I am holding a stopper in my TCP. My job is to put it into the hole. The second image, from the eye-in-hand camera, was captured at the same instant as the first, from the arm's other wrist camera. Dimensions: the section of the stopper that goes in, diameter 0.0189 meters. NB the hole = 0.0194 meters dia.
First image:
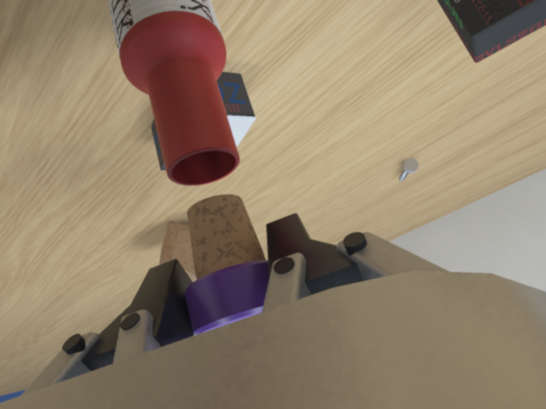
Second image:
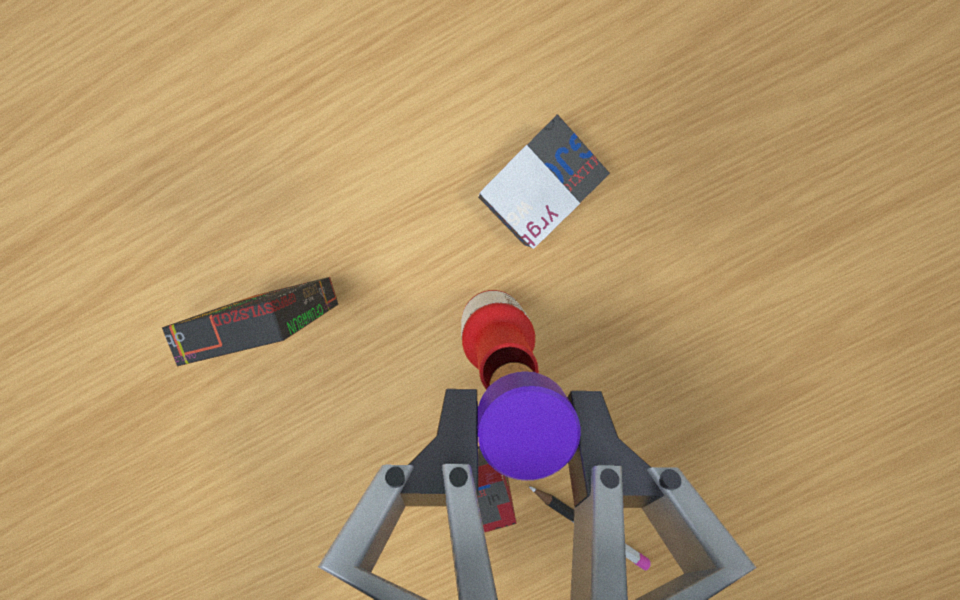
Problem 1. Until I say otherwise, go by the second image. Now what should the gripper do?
It's lined up and straight, so guide it straight in.
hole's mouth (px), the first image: (204, 168)
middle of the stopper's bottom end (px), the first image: (215, 207)
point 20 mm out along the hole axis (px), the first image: (221, 230)
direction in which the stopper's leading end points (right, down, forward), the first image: [-0.29, -0.89, 0.35]
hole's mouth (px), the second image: (509, 372)
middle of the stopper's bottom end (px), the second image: (513, 385)
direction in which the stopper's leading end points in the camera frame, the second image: [-0.02, -0.18, 0.98]
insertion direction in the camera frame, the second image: [-0.02, -0.18, 0.98]
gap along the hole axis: 12.8 mm
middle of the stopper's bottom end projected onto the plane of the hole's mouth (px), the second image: (509, 371)
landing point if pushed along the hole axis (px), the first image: (204, 168)
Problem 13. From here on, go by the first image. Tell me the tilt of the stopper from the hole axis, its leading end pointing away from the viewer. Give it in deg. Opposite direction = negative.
0.1
